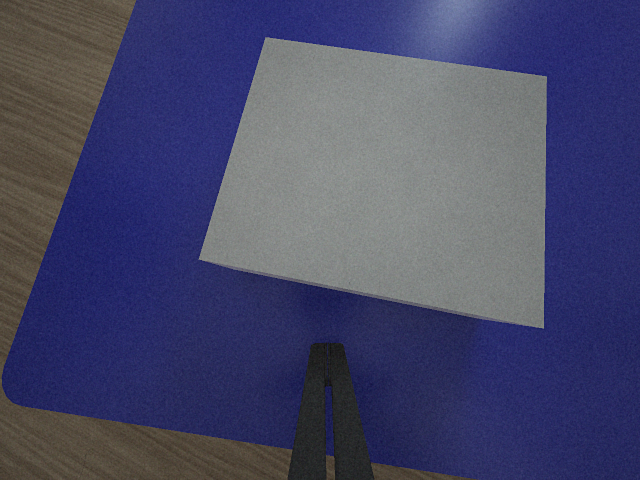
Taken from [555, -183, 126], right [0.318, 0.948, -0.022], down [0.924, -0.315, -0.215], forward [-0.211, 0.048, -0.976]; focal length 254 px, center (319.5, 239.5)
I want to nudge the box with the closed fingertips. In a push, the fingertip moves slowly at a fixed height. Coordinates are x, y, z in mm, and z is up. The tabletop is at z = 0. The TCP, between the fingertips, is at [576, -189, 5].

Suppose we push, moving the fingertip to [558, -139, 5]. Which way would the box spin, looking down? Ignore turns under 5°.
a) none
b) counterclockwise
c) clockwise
b

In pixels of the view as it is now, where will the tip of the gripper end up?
[415, 272]
